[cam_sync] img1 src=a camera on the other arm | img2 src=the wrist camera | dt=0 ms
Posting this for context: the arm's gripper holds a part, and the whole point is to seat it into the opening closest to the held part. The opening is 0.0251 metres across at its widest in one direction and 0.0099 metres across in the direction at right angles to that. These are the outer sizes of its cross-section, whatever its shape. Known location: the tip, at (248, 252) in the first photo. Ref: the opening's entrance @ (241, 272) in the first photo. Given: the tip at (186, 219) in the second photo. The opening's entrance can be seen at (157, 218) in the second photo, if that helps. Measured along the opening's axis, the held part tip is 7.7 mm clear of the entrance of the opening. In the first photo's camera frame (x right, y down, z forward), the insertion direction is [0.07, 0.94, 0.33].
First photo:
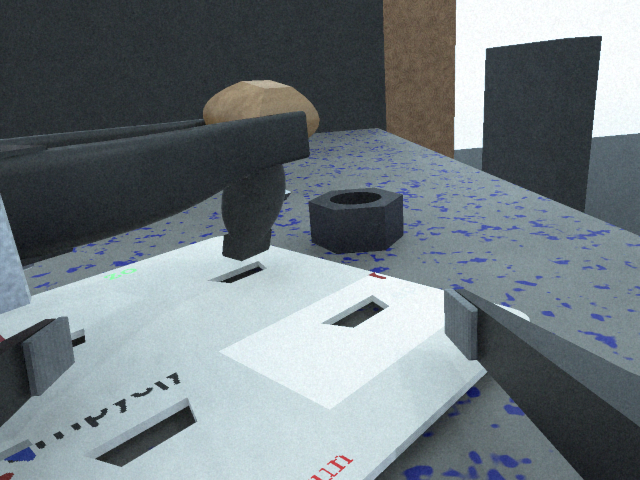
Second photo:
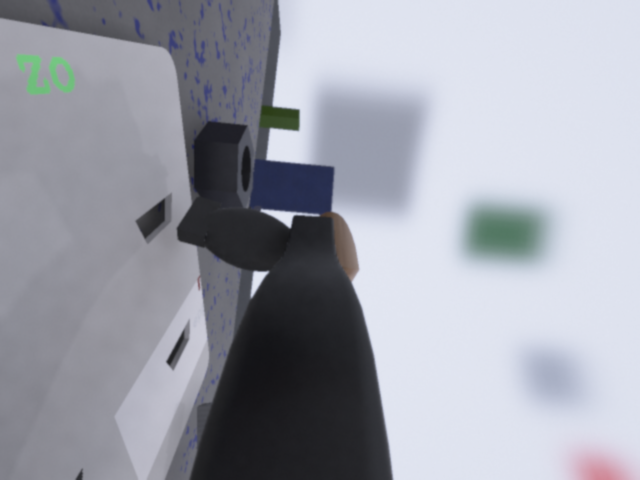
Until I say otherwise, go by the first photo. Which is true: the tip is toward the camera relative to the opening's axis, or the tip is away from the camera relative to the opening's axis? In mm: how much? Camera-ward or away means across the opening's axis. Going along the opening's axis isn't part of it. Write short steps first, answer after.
The first photo: tip at (248, 252), opening at (241, 272)
The second photo: tip at (186, 219), opening at (157, 218)
Let g be the gap along the axis, d the offset away from the first photo's camera, and s the offset to the right in the first photo
s ≈ 3.7 mm
In the first photo it looks 7.6 mm out along the axis: 0.94 g + 0.35 d = 7.6
In the second photo it looks -0.7 mm across the axis (down is positive): -0.99 d + 0.17 s = -0.7
Solving: g = 7.6 mm, d = 1.3 mm
So: away, 1.3 mm

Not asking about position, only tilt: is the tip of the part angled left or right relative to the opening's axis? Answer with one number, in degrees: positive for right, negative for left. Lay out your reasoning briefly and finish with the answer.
Tip at (248, 252)
50 mm back along its center line: (262, 123)
If it were straight, that would be at (231, 118)
The difference has a component of 29.3 px right
At about 2.9 px/mm, that's 29.3 / 2.9 = 10.1 mm
Its rear end leans asin(10.1 / 50) = 12° that way, so its tip points left
So: -12

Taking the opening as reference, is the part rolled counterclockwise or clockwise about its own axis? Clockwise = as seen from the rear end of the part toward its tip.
counterclockwise

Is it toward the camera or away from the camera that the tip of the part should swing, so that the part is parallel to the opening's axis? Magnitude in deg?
toward, 10 degrees

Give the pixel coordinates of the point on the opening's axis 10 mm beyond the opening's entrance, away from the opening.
(238, 248)

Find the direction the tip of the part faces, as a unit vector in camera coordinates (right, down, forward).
[-0.17, 0.88, 0.45]

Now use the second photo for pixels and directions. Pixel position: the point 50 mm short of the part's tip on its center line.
(321, 257)

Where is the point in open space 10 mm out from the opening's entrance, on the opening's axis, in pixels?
(188, 221)

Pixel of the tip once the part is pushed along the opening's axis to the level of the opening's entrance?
(163, 217)

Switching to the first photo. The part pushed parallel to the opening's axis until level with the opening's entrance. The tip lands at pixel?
(251, 270)
